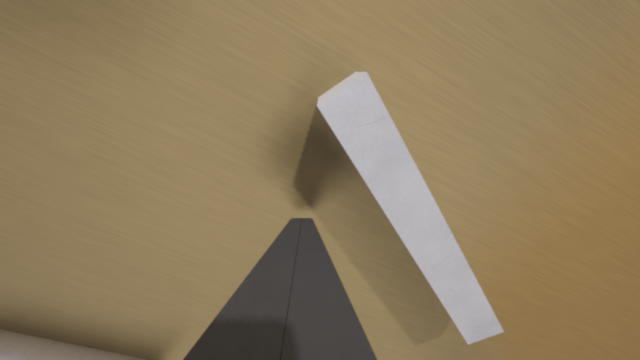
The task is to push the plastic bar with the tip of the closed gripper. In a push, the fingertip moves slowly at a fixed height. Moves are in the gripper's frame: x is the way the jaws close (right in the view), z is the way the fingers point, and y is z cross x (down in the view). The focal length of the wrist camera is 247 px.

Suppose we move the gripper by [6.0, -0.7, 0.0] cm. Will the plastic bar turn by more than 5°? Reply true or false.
true

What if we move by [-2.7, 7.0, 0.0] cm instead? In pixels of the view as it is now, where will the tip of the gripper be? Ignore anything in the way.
[260, 319]
